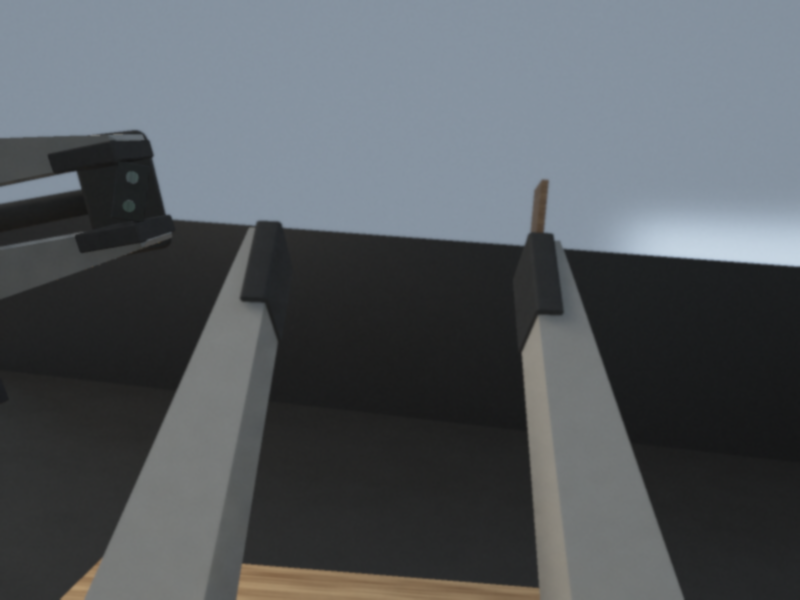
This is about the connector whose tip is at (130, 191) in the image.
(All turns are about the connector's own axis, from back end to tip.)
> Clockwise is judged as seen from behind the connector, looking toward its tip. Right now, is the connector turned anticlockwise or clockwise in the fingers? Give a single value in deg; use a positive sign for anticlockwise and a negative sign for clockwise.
22
